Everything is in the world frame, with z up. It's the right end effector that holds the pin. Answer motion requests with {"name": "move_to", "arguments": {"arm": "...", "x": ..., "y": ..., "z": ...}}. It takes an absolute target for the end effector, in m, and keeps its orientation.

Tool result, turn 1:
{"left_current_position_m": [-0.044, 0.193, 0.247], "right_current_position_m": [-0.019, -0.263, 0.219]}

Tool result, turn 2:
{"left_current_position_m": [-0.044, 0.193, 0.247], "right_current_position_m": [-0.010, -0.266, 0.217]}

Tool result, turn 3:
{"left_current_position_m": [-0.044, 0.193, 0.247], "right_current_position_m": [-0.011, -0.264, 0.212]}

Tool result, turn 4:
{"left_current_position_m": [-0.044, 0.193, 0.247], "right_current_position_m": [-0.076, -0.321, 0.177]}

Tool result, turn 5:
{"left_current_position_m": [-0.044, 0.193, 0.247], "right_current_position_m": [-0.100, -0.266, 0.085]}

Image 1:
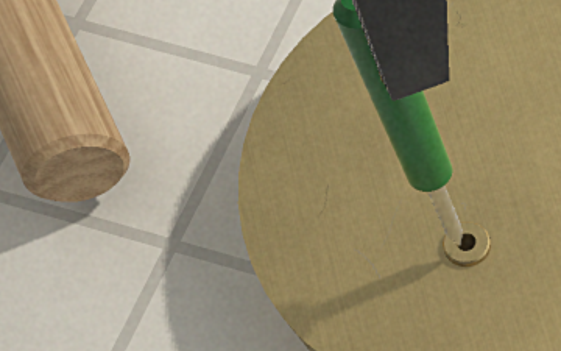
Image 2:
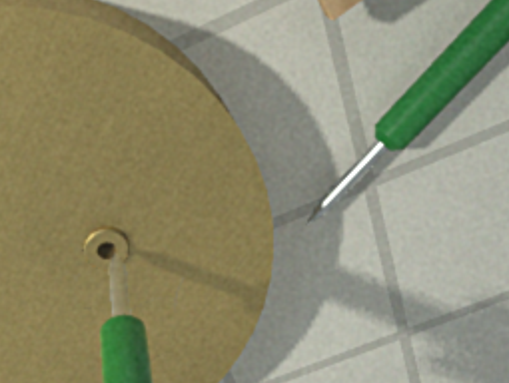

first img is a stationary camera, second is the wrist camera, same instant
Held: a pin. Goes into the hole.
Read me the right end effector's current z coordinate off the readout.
0.085 m
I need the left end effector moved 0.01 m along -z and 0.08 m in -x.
{"name": "move_to", "arguments": {"arm": "left", "x": -0.124, "y": 0.193, "z": 0.237}}
